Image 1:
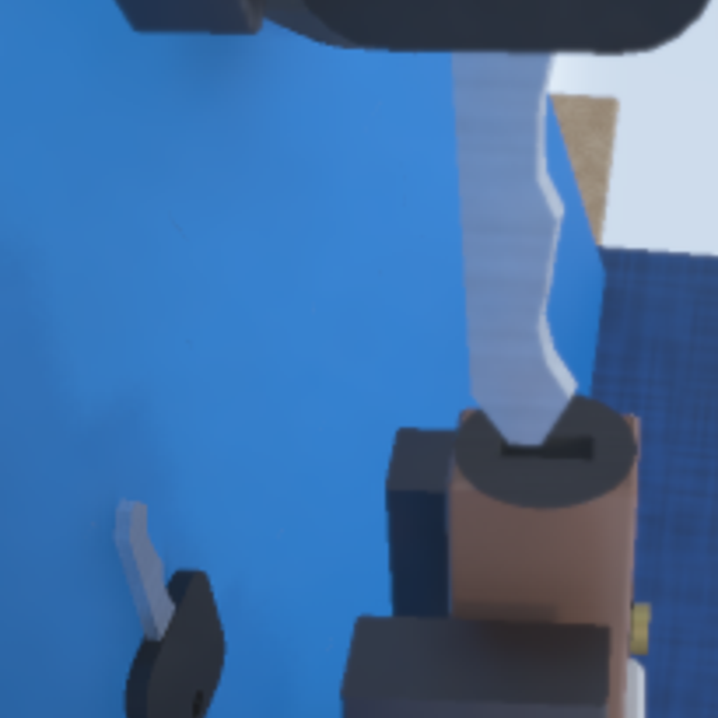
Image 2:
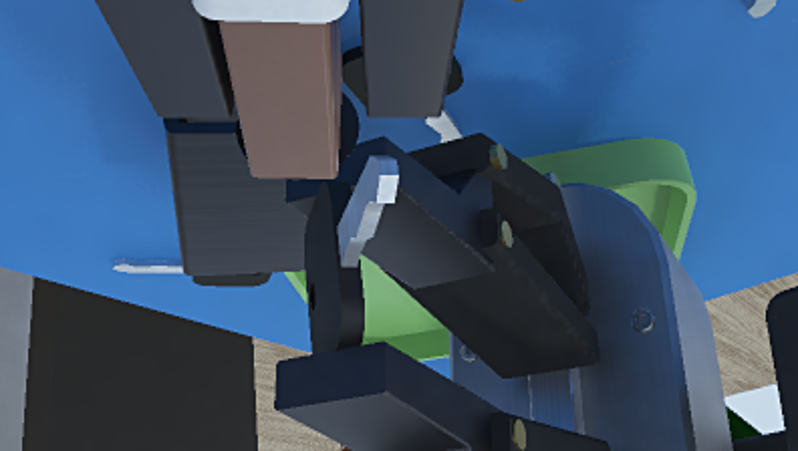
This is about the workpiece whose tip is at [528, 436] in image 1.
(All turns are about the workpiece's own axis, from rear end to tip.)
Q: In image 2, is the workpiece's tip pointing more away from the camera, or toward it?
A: Toward
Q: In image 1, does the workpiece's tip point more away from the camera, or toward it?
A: Away
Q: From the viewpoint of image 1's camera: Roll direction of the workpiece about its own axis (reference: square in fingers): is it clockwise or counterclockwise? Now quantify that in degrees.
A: Clockwise, 7.1°
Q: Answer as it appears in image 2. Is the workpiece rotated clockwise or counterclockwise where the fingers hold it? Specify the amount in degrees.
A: Counterclockwise, 7.1°
